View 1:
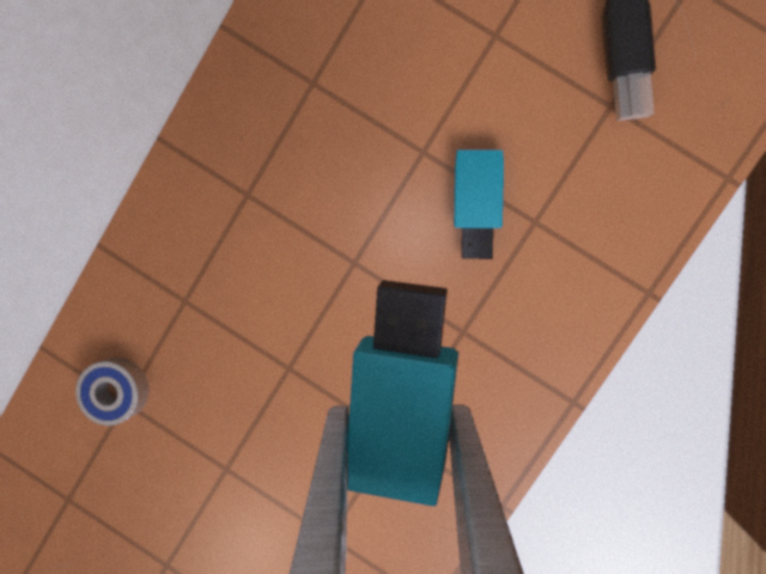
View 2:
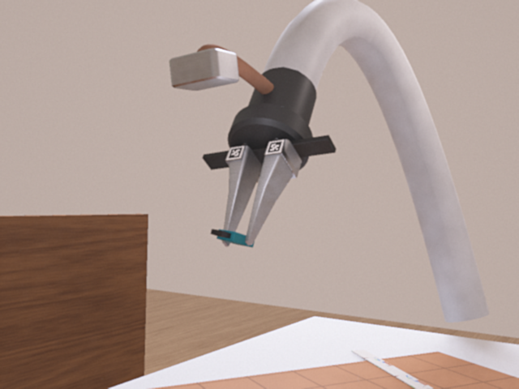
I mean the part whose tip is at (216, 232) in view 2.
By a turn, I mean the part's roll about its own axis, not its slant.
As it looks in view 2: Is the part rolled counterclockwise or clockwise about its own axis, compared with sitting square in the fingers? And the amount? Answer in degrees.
clockwise, 12°
